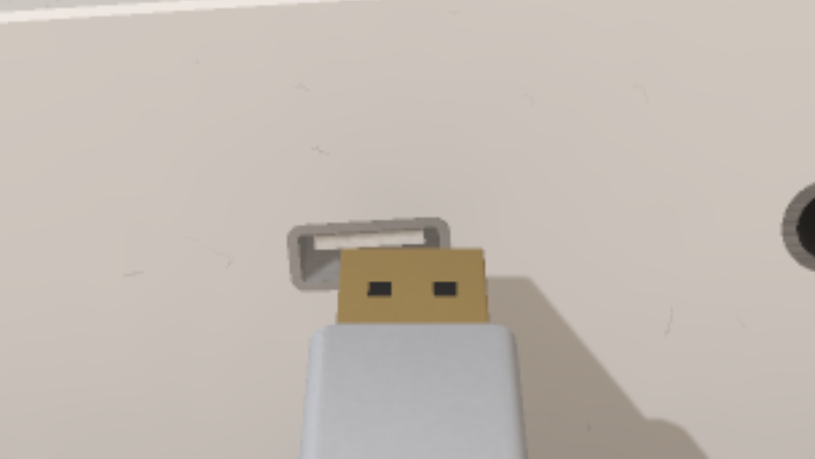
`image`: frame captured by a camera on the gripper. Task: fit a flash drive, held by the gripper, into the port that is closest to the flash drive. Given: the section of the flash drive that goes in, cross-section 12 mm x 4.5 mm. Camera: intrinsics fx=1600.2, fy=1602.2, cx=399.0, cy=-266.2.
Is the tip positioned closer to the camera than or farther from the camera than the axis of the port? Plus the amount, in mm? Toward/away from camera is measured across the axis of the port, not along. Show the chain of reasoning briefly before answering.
Tip at x=412, y=269, port at x=369, y=254
Gap along the axis ≈ 4.1 mm
Pushed straight in, it lands at x=412, y=240
Its miss has a component of 14.3 px closer to the camera
Scale that way ≈ 10.01 px/mm
Offset = 14.3 / 10.01 = 1.4 mm
Final answer: Closer, 1.4 mm

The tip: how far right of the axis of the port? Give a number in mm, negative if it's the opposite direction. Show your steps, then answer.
Tip at x=412, y=269, port at x=369, y=254
Gap along the axis ≈ 4.1 mm
Pushed straight in, it lands at x=412, y=240
Its miss has a component of 42.2 px right
Scale that way ≈ 11.49 px/mm
Offset = 42.2 / 11.49 = 3.7 mm
Final answer: 3.7

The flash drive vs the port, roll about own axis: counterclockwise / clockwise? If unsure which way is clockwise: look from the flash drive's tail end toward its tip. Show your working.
Across its tip, its midline runs from x=341, y=269 to x=483, y=269
Matched to the port, that would run from x=341, y=273 to x=483, y=265
So it's rolled about 4° clockwise
Final answer: Clockwise

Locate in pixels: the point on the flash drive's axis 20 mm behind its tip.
x=413, y=440

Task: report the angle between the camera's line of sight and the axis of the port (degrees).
34°

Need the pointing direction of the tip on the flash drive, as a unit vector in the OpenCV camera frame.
[0.00, -0.30, 0.95]

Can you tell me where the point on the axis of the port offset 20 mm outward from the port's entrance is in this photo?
x=364, y=412

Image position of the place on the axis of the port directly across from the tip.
x=368, y=283
